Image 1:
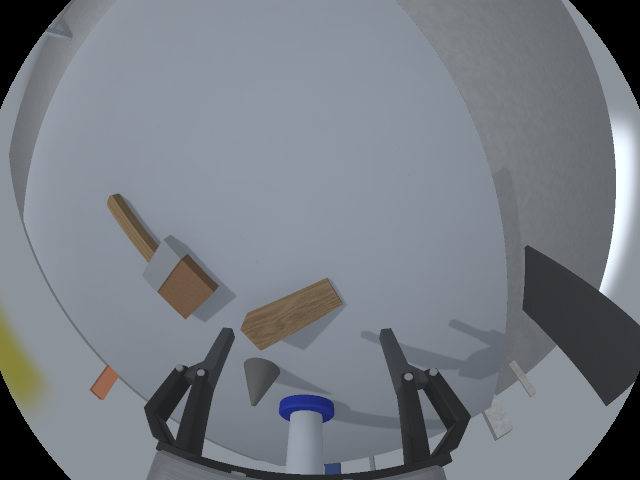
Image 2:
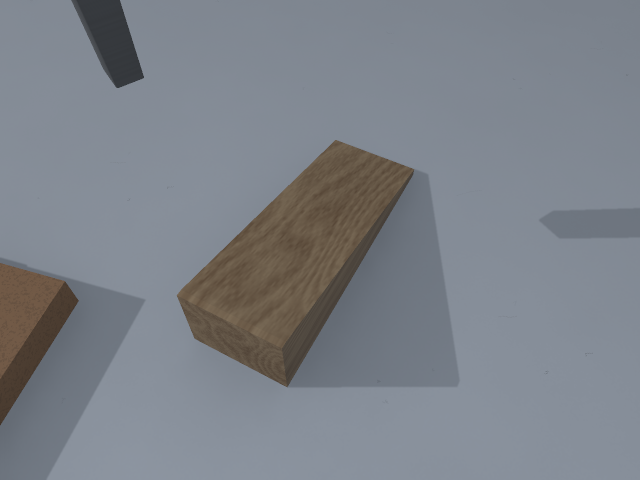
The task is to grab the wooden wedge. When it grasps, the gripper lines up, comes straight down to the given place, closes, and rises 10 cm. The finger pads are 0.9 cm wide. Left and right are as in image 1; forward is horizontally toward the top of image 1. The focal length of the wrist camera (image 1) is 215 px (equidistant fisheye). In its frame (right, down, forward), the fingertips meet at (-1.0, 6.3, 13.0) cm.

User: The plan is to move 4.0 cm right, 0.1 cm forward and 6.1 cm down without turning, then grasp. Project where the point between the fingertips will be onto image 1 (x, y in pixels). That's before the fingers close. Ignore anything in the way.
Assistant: (353, 285)

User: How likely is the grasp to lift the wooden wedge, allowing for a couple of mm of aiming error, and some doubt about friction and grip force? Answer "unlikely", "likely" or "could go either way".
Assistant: unlikely

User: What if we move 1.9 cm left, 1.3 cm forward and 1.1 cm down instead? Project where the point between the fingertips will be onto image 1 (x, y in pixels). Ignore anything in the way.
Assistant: (277, 311)

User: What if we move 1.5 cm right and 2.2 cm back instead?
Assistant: (328, 357)
